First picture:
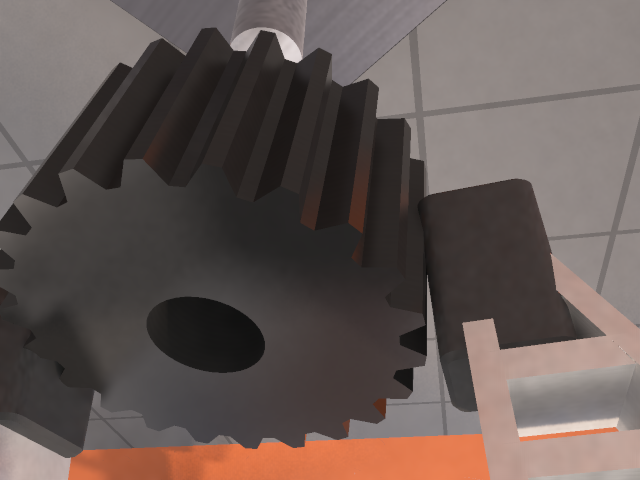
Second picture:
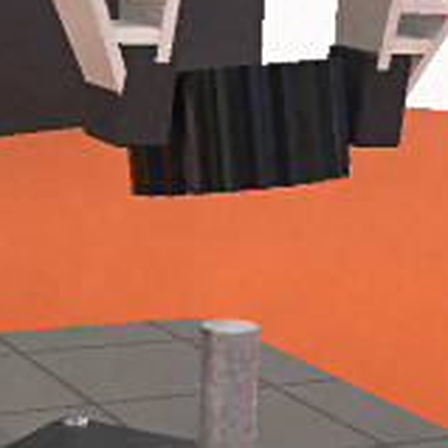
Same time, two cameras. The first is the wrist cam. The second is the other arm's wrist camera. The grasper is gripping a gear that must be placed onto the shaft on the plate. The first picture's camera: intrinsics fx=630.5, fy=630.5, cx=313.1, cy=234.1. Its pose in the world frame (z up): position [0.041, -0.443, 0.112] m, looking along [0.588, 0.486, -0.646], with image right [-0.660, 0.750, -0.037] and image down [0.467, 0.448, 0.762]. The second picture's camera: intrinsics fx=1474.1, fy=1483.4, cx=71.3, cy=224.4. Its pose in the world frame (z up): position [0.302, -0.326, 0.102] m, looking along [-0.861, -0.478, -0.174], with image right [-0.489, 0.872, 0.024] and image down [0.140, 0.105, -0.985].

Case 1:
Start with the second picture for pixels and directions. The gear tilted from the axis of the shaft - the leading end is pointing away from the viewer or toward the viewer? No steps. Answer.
toward
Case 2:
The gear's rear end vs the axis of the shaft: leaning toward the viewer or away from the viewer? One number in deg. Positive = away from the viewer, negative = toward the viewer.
4
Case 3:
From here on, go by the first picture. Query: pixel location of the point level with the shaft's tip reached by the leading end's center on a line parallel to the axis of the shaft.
x=270, y=59
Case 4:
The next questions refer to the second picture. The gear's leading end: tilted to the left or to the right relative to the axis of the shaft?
right
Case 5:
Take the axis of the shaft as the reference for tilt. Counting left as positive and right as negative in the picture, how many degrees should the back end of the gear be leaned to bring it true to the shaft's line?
-7°
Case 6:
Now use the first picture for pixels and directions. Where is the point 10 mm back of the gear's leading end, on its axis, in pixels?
x=230, y=260
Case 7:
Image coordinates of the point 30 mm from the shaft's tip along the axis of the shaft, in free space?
x=238, y=241
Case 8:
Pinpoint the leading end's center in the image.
x=252, y=192
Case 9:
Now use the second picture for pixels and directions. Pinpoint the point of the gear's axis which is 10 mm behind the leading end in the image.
x=235, y=122
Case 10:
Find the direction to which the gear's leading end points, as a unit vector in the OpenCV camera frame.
[0.10, 0.99, 0.08]
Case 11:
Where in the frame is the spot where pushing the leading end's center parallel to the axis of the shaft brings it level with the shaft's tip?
x=234, y=325
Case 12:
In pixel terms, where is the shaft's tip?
x=230, y=325
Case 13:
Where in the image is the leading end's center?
x=240, y=184
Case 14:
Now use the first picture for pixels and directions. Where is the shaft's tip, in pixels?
x=264, y=60
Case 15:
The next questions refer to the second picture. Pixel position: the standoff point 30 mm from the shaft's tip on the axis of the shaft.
x=238, y=144
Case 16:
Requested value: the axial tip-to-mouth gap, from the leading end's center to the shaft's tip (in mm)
24
